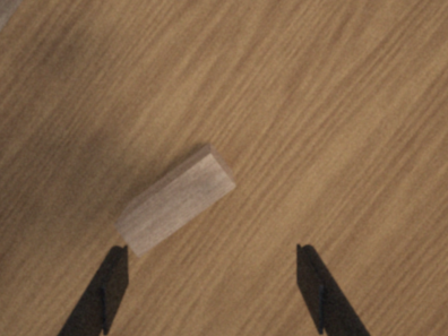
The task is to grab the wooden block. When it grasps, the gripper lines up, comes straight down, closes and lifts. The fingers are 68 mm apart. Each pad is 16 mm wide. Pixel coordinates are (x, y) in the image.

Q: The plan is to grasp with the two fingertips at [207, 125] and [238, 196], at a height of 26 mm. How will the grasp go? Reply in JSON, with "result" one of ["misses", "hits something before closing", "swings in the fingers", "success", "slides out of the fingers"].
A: {"result": "success"}
